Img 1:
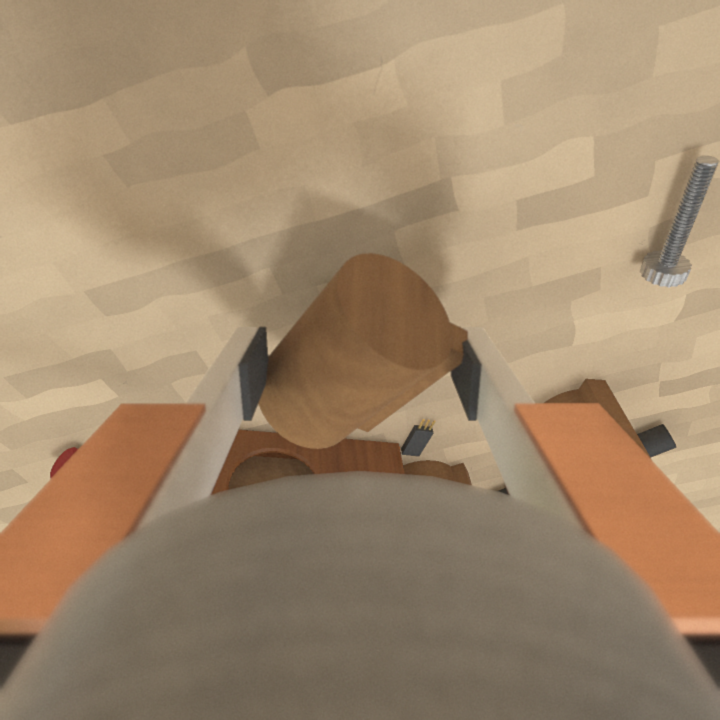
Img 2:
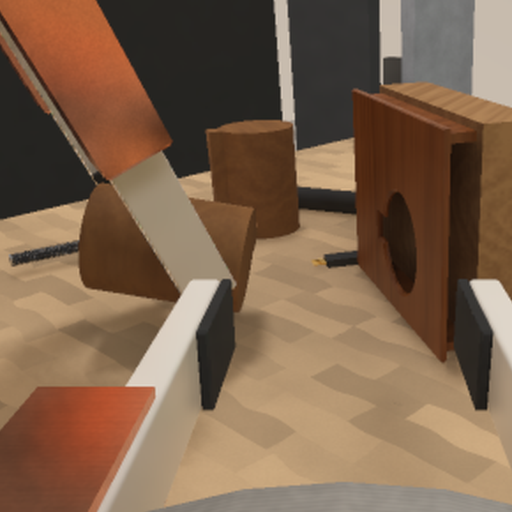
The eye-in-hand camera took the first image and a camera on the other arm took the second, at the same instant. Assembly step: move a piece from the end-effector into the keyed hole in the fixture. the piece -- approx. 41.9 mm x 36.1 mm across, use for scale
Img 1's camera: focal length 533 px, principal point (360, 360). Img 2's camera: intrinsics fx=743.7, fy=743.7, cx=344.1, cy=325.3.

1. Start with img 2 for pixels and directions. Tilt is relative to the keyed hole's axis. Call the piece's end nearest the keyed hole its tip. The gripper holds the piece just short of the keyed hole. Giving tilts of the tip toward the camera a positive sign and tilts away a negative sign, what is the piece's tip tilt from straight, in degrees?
+12°
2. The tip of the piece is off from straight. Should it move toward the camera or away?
away
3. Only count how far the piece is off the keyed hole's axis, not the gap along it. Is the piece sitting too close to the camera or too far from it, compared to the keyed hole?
Too far
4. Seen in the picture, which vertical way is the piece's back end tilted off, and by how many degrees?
Up, 16°
